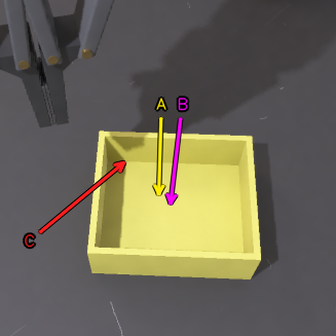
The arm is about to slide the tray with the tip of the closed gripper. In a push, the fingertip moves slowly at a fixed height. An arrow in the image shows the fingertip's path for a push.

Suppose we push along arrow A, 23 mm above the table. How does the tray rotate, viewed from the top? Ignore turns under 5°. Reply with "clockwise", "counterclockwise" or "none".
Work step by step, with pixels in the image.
The push goes from (161, 118) to (158, 194).
In the image, it goes mostly down.
The center of mass is at (172, 207). Projected to the push's height, it's at (173, 198).
The push's line passes left of the center of mass.
Pushing down, left of the center of mass, turns it counterclockwise.
Answer: counterclockwise
